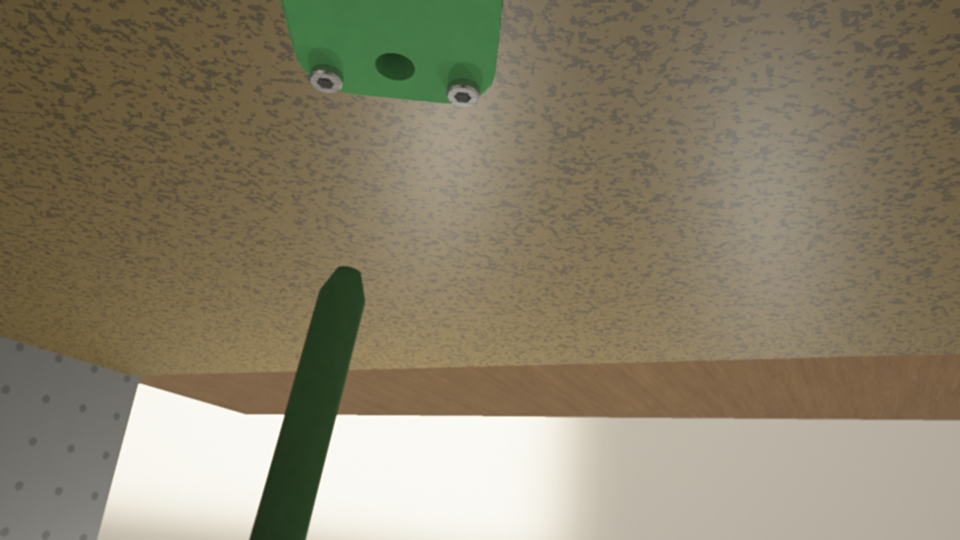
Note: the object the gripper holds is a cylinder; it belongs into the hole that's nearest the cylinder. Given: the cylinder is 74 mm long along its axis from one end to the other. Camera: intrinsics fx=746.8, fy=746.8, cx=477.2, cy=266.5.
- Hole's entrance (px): (395, 67)
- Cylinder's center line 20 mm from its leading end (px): (314, 402)
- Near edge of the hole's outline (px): (397, 53)
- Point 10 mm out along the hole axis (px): (386, 112)
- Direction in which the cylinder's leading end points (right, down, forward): [0.16, -0.88, 0.44]
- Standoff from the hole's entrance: 42.4 mm
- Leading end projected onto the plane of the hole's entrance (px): (390, 51)
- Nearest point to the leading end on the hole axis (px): (354, 282)

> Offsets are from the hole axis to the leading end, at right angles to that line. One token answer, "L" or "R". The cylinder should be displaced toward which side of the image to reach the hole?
R

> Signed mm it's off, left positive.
1.2 mm

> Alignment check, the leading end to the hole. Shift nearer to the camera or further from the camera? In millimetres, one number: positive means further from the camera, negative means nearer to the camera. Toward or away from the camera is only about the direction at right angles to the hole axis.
+3.6
